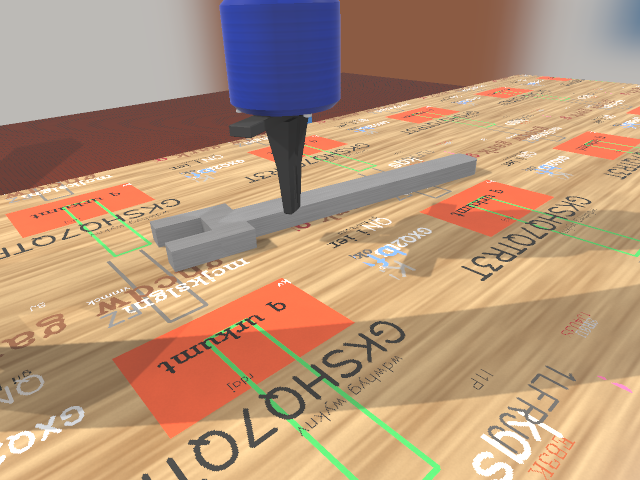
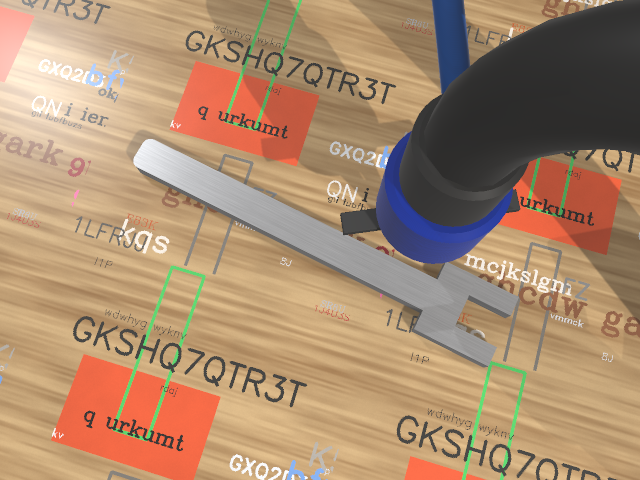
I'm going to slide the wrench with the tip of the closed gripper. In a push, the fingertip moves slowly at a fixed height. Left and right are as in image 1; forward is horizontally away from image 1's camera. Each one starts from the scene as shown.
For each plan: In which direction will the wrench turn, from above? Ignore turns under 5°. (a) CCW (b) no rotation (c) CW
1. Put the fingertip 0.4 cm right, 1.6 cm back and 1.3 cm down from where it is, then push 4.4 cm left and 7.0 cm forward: c
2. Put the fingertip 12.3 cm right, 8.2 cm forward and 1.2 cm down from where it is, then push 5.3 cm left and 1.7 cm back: b
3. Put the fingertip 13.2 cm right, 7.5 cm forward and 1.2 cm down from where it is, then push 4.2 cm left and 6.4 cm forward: a
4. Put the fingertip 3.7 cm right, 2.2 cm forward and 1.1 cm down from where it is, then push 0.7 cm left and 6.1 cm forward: a
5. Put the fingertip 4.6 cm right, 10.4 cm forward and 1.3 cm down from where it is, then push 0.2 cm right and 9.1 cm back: c
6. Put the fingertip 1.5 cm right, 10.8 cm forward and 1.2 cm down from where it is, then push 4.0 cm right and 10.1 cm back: c
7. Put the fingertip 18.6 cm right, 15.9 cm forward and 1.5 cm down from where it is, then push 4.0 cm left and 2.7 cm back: b
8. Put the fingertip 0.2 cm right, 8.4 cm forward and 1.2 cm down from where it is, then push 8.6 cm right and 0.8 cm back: c
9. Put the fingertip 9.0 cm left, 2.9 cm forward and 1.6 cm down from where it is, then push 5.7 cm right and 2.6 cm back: a
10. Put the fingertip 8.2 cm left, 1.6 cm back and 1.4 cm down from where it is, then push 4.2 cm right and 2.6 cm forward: b
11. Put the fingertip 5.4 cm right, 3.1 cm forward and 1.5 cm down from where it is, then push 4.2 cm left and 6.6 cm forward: a
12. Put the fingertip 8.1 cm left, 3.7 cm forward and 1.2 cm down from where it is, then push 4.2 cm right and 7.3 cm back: a
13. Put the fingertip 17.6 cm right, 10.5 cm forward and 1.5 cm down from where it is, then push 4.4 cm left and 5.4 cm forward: a
